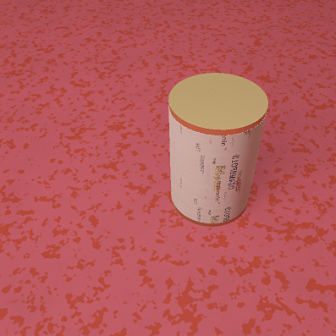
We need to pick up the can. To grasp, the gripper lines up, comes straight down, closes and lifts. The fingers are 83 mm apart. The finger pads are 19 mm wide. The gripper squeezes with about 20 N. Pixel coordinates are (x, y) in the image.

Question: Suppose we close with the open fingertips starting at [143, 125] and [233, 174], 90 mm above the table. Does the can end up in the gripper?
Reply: No.
